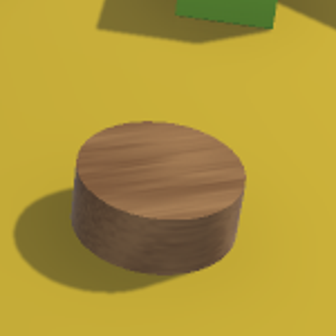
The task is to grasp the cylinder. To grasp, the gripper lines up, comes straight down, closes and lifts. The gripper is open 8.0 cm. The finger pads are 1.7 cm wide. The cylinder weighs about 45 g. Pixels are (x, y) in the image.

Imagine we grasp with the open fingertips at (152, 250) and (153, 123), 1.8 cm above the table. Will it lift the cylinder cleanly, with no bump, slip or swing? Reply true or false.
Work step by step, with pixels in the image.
Way in: clear.
The fingers overlap it by 0.7 cm from their tips.
Width at the pads: 6.1 cm
Once gripped, the pads press on it head-on.
Weight: about 45 g
Center of mass: (157, 195), 0.2 cm horizontally from the middle of where it's gripped
The pads can hold that.
Answer: true
